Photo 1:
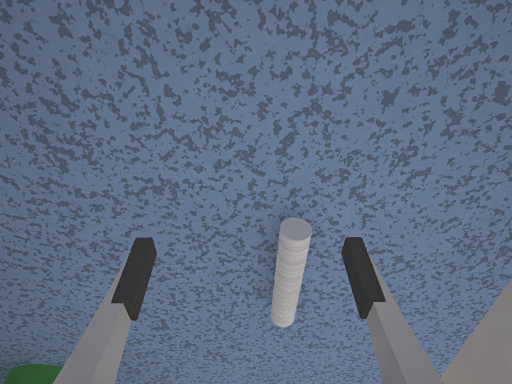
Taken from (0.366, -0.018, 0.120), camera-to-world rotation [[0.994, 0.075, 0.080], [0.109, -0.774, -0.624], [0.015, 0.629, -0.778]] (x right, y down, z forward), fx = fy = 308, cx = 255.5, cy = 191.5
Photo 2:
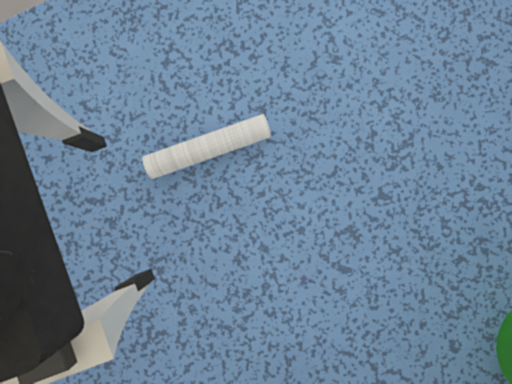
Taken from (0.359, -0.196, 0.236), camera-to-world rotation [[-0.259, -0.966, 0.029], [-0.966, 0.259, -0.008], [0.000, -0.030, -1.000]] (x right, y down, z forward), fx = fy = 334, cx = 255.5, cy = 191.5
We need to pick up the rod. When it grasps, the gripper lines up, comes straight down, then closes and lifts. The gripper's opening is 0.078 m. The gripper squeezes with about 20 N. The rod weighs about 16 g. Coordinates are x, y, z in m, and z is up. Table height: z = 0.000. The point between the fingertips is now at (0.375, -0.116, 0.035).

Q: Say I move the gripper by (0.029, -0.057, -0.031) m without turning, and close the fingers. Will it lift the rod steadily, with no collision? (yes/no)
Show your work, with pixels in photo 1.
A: Open fingertips: (224, 272) and (351, 272)
Their height above the table: 0.004 m
Way in: clear.
The fingers overlap it by 0.012 m from their tips.
Width at the pads: 0.016 m
Once gripped, the pads press on it head-on.
Weight: about 16 g
Center of mass: (288, 278), 0.000 m horizontally from the middle of where it's gripped
The pads can hold that.
Answer: yes

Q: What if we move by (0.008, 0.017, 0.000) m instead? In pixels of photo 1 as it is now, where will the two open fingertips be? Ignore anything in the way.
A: (173, 216) and (376, 216)

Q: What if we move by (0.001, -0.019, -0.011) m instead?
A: (167, 254) and (328, 254)

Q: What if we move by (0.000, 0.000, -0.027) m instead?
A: (168, 203) and (329, 203)

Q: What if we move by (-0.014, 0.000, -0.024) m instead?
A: (138, 204) and (303, 204)

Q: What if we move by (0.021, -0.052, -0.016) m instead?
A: (209, 287) and (346, 286)

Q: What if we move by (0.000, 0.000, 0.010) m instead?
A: (149, 265) and (348, 265)

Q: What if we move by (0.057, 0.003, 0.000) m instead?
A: (291, 249) and (473, 249)
